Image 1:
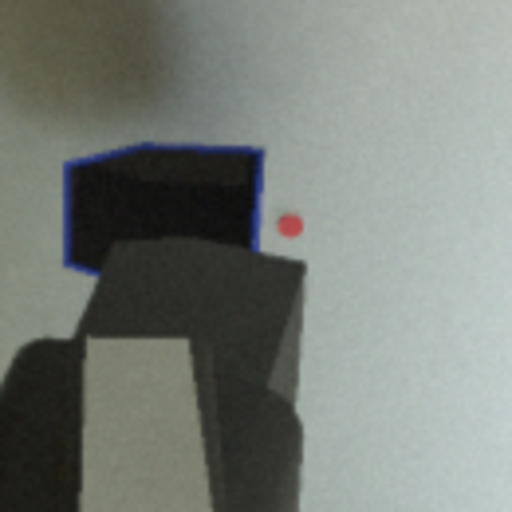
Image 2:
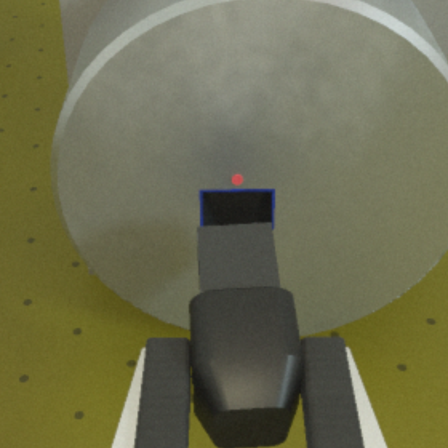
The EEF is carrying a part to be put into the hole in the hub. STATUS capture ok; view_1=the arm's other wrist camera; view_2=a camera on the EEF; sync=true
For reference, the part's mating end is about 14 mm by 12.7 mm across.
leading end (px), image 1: [207, 307]
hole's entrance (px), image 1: [161, 218]
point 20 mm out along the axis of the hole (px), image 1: [157, 396]
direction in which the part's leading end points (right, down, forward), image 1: [0.31, -0.45, 0.84]
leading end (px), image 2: [233, 248]
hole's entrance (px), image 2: [237, 222]
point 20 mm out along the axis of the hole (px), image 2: [240, 297]
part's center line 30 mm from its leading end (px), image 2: [250, 417]
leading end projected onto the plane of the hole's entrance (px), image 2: [232, 207]
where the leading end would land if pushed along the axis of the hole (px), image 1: [206, 210]
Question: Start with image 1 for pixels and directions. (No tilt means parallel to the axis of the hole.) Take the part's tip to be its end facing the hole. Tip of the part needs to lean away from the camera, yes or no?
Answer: Yes
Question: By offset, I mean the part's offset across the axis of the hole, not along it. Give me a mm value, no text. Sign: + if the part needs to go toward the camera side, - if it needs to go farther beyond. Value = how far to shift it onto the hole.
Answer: -0.9
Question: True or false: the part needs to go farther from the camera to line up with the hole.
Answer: True
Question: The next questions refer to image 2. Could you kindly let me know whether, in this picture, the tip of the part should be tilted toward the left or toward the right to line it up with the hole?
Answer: The tip should be tilted toward the right.
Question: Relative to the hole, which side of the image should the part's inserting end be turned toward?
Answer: Right
